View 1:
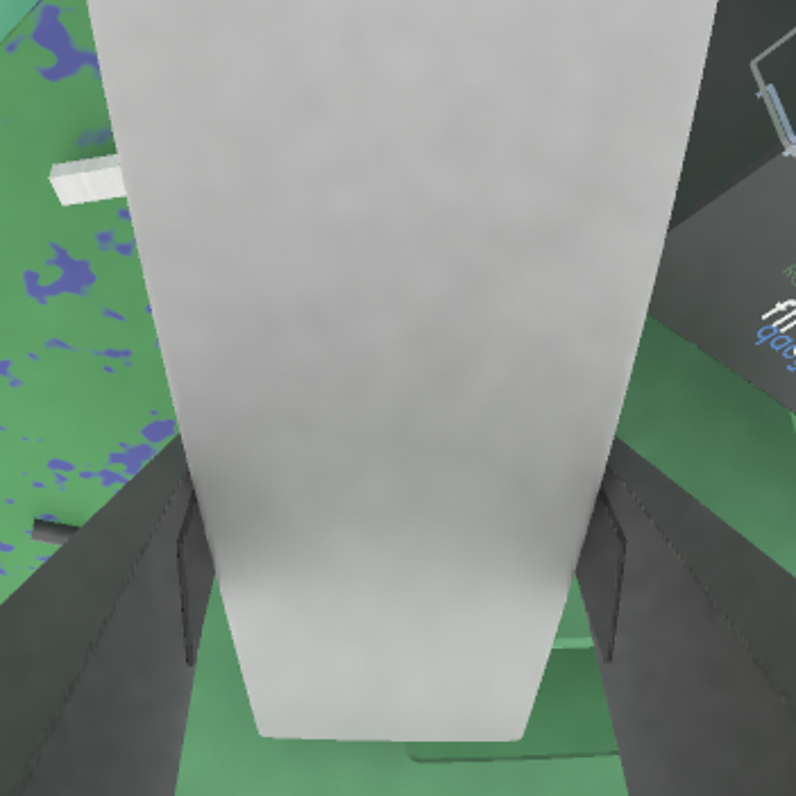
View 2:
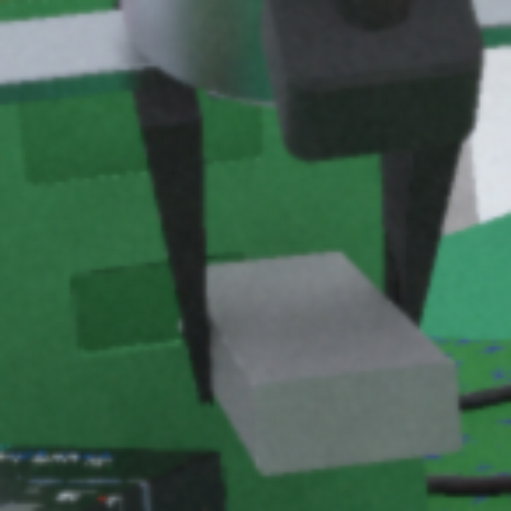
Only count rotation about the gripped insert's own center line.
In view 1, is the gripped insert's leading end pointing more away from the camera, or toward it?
Away
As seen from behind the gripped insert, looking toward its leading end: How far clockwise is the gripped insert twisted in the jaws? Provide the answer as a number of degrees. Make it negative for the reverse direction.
2
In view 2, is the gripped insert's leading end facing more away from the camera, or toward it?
Away
